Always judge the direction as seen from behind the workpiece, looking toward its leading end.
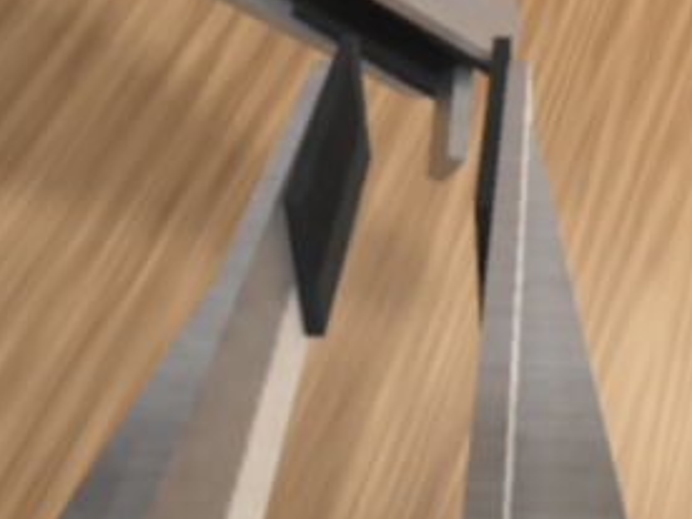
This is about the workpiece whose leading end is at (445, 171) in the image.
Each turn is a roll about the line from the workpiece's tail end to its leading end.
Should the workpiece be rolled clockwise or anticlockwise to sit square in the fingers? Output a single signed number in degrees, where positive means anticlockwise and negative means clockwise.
18
